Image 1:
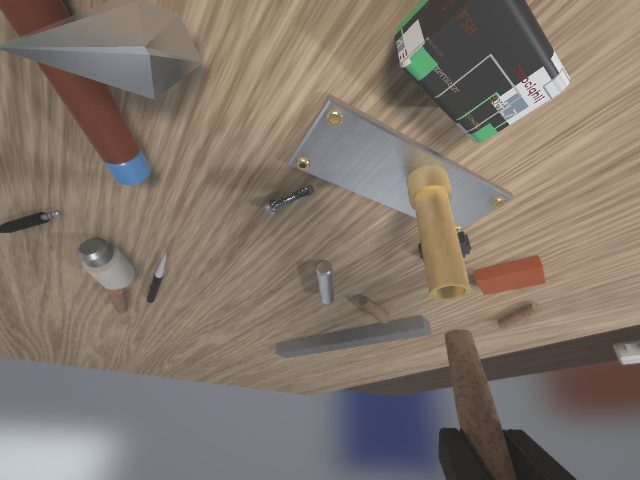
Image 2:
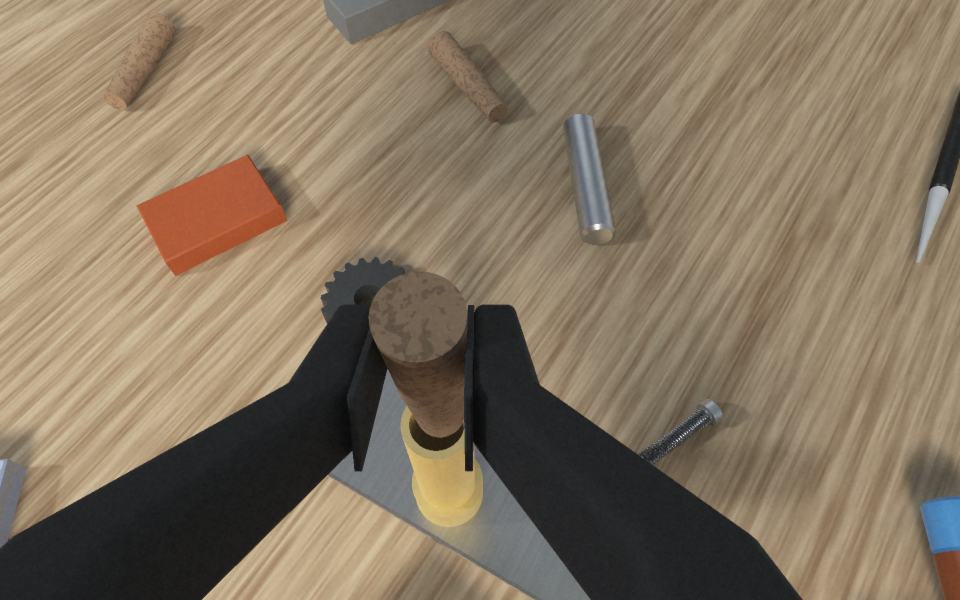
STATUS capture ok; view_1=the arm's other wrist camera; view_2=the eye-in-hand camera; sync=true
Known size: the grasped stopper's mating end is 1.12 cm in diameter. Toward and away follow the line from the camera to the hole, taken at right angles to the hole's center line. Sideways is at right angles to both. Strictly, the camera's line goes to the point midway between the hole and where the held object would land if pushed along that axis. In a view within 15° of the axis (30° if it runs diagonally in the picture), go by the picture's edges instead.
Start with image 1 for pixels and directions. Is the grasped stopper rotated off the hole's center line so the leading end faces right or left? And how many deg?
2° left
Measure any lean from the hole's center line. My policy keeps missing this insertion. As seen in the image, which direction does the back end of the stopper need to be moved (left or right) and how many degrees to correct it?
Left, 2 degrees
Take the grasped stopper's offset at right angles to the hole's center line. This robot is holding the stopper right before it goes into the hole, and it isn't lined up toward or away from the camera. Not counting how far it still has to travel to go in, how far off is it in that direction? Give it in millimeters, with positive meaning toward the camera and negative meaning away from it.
+4.5 mm
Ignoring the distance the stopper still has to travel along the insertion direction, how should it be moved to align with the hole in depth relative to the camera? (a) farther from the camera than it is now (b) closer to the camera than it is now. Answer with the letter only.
a
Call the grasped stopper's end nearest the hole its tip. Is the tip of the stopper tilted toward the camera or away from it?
away
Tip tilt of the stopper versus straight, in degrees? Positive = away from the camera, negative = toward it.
+5°
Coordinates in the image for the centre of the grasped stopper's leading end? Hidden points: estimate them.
(457, 334)
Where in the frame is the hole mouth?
(449, 292)
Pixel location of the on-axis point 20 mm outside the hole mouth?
(460, 344)
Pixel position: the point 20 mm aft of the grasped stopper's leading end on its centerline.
(472, 396)
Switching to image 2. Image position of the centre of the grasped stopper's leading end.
(440, 413)
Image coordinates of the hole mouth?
(436, 423)
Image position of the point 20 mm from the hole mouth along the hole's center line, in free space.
(430, 387)
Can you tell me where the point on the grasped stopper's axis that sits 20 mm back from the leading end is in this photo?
(432, 380)
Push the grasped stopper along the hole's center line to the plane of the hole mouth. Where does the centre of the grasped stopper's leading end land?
(445, 443)
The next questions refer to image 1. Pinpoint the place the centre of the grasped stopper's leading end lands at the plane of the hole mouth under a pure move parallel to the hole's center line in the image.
(448, 287)
